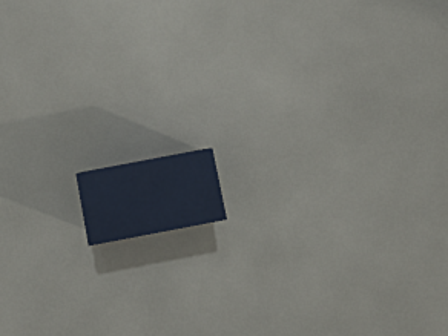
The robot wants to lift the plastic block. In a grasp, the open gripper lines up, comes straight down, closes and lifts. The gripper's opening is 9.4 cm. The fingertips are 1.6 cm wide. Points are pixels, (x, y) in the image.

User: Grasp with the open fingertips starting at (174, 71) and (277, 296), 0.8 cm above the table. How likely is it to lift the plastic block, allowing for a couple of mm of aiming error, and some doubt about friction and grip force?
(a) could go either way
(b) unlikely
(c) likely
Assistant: a
